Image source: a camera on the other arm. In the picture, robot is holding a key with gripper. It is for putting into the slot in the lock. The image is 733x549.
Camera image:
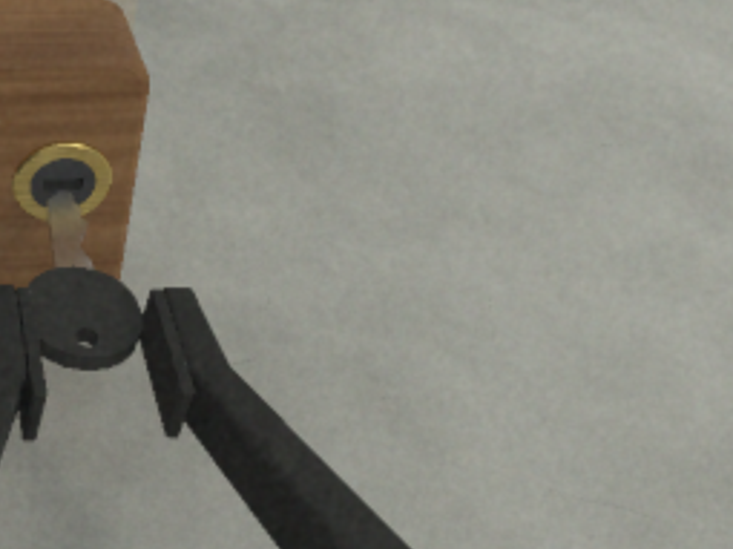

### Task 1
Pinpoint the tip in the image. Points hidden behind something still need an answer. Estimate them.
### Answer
(65,196)
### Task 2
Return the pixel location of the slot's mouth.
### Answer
(63,184)
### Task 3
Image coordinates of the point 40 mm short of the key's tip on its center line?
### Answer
(85,348)
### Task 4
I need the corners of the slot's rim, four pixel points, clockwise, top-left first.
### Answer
(43,179), (83,178), (82,189), (42,190)
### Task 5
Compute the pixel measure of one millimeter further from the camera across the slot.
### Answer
3.7
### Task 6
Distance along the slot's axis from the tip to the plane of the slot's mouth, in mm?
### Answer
1.9 mm
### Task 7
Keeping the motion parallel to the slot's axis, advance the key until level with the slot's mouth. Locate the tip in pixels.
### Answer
(63,190)
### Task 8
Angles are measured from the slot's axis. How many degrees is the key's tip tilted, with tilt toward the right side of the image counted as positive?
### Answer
3°
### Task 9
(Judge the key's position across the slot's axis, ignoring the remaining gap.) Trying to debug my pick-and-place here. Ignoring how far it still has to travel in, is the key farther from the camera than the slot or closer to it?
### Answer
Farther
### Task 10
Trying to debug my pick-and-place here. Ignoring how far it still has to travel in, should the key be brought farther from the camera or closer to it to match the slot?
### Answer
Closer
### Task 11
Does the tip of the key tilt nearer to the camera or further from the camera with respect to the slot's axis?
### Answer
further
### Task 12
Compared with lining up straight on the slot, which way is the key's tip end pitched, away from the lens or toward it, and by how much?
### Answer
Away from the lens, 2°
